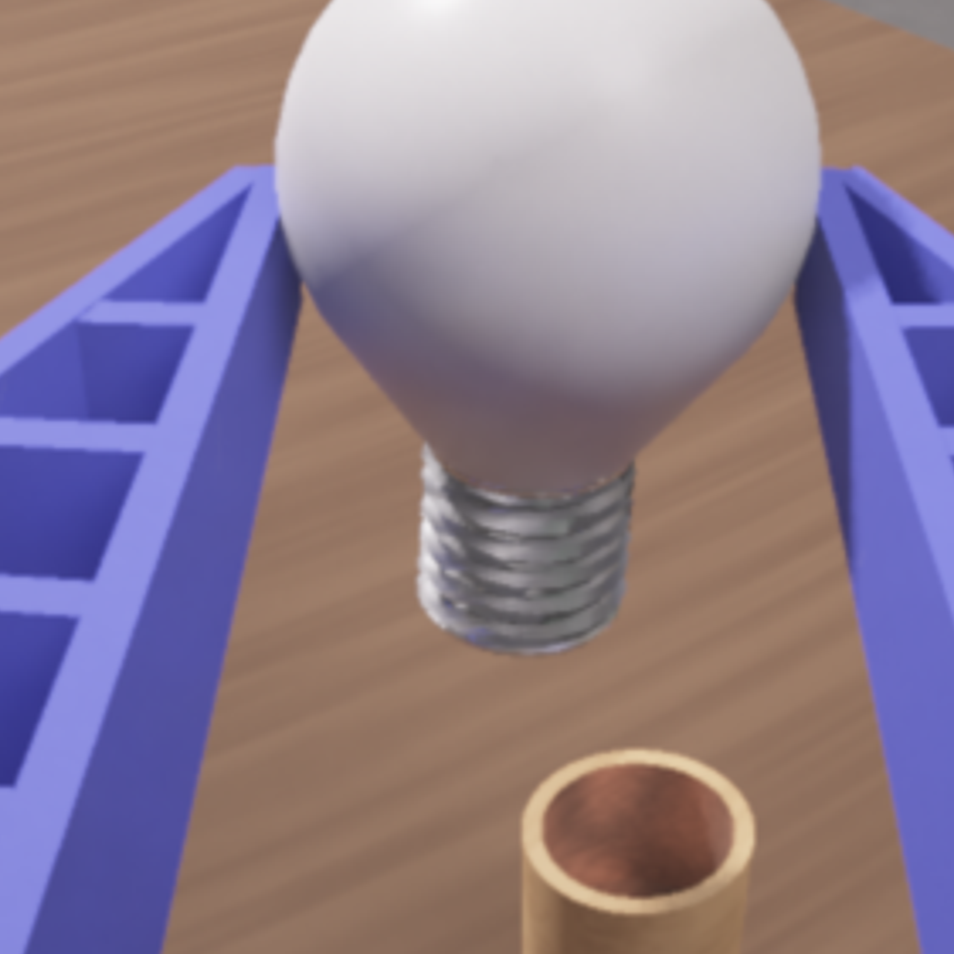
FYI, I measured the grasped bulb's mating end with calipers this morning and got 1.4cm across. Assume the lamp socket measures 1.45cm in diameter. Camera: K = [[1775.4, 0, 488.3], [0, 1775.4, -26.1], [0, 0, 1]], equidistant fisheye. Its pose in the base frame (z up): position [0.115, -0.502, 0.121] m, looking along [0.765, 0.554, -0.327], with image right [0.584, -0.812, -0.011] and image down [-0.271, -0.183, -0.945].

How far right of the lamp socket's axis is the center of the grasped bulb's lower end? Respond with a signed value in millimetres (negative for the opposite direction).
-9
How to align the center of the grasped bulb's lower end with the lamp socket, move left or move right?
right
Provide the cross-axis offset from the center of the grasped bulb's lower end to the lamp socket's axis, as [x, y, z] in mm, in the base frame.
[4.5, -7.5, 0.0]
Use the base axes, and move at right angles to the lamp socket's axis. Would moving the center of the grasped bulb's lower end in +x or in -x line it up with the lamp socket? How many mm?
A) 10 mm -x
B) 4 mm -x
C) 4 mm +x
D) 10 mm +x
C
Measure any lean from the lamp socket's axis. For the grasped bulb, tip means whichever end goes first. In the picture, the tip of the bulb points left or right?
left
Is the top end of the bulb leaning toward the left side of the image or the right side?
Right side
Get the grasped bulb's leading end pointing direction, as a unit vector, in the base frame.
[-0.03, 0.04, -1.00]
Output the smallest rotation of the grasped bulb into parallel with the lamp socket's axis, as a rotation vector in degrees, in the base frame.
[-2, -2, 0]
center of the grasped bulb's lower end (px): (521, 596)
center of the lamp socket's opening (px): (638, 828)
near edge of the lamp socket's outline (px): (638, 899)
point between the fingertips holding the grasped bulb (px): (548, 237)
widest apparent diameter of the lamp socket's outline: 194 px
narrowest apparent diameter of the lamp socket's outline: 136 px
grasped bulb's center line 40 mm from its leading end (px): (555, 45)
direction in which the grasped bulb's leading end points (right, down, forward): [-0.04, 0.94, 0.33]
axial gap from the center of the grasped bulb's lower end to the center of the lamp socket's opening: 23 mm
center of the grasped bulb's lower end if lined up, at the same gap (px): (650, 600)
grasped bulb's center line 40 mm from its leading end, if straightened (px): (519, 44)
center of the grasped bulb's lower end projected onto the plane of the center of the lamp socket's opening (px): (521, 824)
